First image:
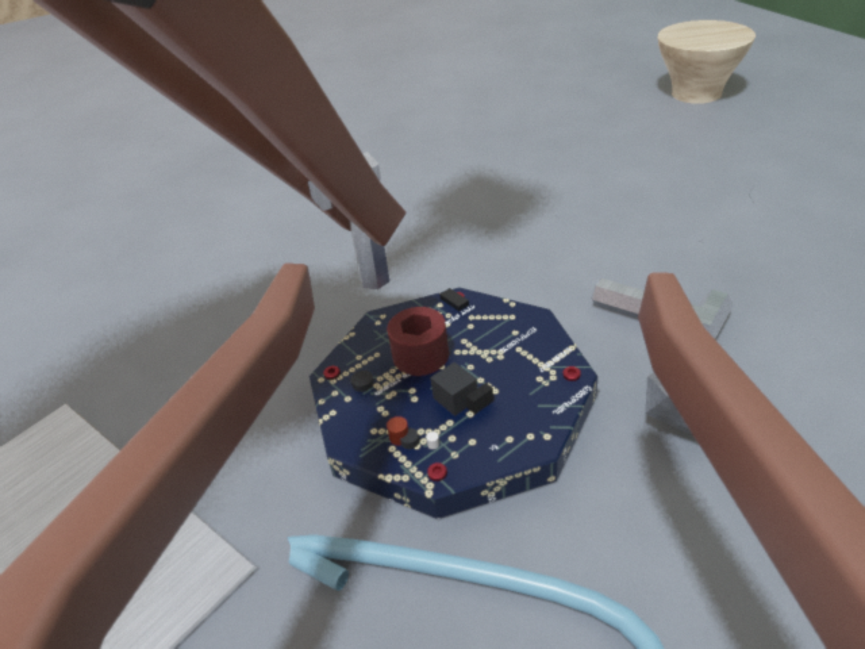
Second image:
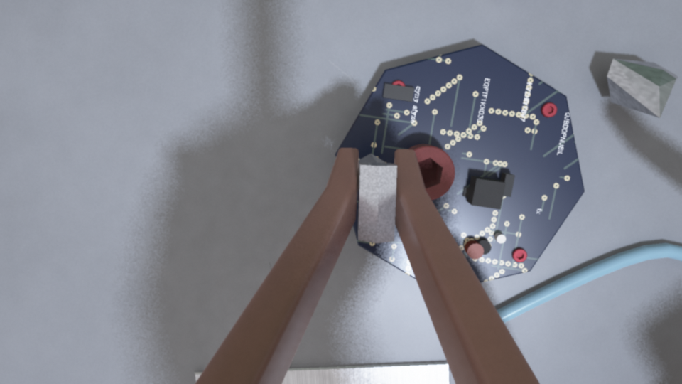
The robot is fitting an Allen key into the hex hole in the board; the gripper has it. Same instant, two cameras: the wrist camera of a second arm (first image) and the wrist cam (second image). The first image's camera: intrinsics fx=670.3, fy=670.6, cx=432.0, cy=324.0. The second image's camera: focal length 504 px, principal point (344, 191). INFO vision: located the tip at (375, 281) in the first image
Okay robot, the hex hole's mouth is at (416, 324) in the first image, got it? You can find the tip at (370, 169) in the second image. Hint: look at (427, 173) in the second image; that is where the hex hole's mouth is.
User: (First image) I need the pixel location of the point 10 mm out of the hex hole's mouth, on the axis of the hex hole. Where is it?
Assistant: (412, 299)

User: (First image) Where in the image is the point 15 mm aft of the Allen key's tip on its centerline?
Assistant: (368, 242)

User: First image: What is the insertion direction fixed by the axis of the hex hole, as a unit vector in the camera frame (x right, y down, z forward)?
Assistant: [0.10, 0.76, 0.64]

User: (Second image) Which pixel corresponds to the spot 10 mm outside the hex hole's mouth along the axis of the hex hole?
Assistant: (431, 177)

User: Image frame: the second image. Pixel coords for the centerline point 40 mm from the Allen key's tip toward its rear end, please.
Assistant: (377, 186)

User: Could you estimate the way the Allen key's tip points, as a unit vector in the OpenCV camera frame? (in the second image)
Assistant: [0.01, -0.14, 0.99]

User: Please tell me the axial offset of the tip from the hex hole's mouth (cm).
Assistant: 0.7 cm

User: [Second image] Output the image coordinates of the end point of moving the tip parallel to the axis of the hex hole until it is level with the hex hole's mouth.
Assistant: (370, 167)

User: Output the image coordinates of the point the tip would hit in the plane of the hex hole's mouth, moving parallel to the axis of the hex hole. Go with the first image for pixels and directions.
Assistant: (378, 298)

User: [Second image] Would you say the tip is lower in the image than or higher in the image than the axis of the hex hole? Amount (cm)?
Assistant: higher, 0.2 cm

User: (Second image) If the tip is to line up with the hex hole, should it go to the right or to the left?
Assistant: right

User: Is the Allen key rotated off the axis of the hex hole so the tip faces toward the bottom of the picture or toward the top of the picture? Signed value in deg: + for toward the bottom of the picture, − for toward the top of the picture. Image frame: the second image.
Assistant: 0

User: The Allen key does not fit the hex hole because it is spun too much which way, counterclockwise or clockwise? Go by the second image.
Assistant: counterclockwise

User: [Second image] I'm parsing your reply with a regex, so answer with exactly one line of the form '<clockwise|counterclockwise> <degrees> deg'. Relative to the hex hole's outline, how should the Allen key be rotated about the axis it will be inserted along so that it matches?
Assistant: clockwise 7 deg

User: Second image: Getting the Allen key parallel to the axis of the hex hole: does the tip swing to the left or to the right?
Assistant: right

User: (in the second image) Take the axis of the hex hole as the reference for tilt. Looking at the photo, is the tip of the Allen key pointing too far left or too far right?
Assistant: It's pointing too far left.

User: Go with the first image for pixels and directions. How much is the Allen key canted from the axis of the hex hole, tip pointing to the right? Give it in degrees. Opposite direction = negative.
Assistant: -1
